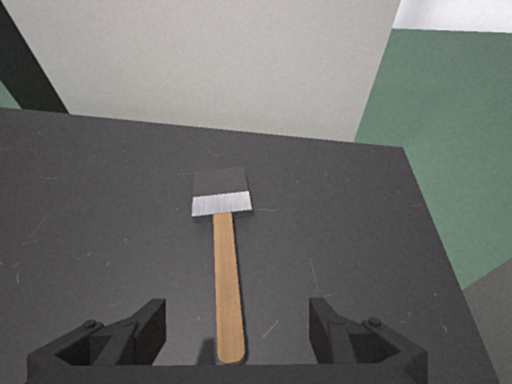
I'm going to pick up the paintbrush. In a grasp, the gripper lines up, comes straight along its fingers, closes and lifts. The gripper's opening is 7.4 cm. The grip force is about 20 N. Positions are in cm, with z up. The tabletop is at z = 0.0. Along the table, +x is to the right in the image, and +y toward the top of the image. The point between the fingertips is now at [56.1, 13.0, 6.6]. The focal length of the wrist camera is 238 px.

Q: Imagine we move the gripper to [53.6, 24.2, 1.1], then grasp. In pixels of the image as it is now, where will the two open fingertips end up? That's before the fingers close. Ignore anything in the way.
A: [185, 216] and [258, 215]

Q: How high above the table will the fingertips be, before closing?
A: 1.1 cm

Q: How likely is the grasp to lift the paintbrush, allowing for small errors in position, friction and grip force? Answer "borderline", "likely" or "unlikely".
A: likely
